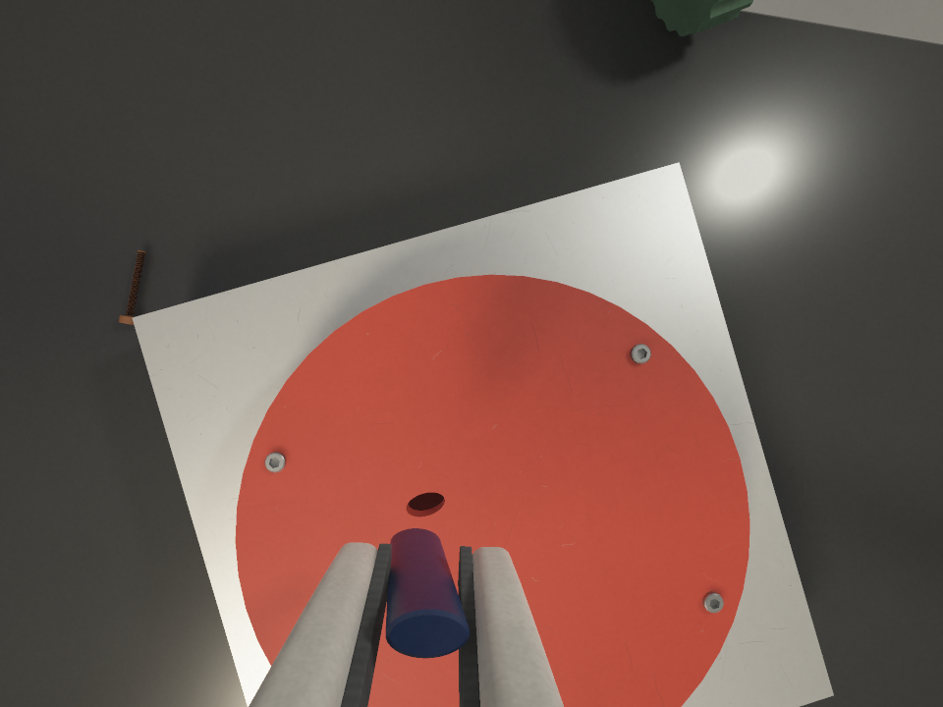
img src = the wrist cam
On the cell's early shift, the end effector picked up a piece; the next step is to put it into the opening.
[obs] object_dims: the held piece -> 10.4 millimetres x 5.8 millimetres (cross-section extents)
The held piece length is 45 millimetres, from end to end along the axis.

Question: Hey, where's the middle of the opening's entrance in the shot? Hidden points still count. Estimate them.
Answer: [425, 504]

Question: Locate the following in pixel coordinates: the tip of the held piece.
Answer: [415, 542]

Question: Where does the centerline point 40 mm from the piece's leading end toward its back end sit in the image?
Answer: [426, 619]

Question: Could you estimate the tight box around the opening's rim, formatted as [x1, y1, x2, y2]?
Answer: [406, 492, 444, 516]

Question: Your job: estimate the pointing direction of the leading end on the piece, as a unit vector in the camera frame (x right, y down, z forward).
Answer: [-0.13, 0.09, 0.99]

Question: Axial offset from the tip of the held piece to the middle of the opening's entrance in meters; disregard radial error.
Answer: 0.0328 m

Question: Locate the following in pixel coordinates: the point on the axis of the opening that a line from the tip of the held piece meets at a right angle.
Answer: [419, 548]

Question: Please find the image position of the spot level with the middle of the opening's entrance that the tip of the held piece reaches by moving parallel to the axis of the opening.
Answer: [422, 500]

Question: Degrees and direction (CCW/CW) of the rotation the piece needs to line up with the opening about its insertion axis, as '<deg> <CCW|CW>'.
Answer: 19 CCW

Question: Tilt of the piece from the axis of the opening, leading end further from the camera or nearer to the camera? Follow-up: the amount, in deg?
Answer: Further, 6°

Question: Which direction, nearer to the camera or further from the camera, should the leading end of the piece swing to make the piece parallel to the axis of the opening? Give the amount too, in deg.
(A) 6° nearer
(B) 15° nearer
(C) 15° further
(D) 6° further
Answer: A

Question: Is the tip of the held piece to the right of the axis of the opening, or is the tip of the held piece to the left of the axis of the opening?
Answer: Left

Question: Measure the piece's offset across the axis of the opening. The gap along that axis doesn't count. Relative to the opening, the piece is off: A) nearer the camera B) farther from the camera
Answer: A

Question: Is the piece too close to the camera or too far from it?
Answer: Too close
